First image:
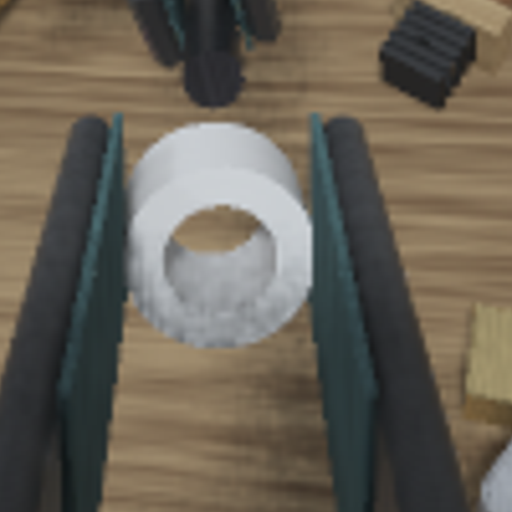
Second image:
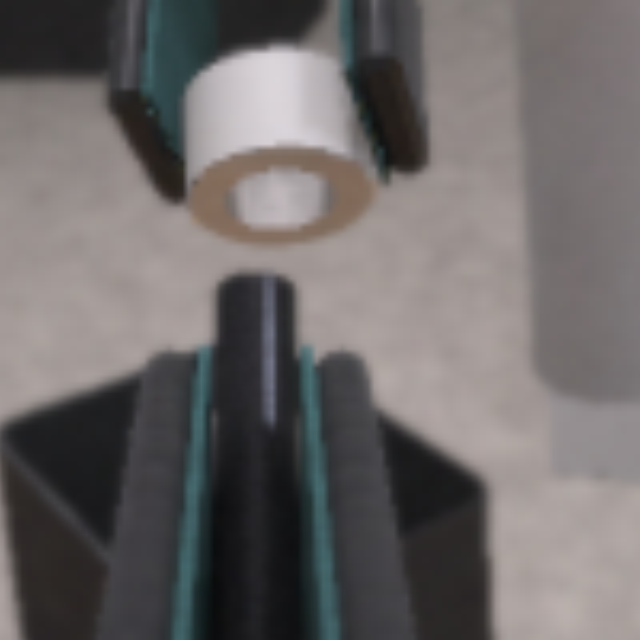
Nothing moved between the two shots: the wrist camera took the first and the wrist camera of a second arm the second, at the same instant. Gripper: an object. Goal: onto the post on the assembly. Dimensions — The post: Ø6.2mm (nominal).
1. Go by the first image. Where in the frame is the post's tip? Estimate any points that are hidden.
[213, 79]

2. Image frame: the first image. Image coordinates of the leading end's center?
[212, 205]

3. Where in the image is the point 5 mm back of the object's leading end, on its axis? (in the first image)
[216, 231]

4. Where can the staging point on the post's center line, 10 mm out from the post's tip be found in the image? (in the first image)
[215, 119]

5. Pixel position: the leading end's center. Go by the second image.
[280, 200]

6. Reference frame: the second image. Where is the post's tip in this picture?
[256, 291]

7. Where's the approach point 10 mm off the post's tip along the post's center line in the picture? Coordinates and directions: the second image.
[256, 180]

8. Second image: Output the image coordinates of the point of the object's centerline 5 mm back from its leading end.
[277, 150]

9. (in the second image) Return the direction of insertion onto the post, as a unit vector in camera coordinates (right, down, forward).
[0.00, 0.78, -0.63]

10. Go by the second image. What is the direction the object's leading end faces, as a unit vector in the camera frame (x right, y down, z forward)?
[0.05, 0.78, -0.62]

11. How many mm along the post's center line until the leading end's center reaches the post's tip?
12.4 mm

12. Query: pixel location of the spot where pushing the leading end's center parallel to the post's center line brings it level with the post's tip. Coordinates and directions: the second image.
[282, 333]

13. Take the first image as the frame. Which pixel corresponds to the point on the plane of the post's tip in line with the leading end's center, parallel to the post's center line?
[210, 148]

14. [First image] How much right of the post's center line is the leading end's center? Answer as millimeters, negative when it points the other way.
-0.6

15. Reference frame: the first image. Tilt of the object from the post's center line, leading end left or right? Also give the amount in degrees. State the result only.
2.8° left

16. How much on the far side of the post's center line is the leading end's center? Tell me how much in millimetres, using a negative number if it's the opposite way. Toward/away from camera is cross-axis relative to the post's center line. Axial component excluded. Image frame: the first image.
7.3

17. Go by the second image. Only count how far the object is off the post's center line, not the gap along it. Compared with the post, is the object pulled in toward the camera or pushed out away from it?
Pushed out

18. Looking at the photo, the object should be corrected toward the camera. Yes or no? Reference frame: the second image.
Yes

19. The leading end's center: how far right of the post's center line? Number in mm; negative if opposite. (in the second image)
2.0

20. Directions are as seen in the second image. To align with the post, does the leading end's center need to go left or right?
left

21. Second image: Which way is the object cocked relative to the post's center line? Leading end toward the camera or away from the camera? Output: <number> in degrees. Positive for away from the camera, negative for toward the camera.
0.6
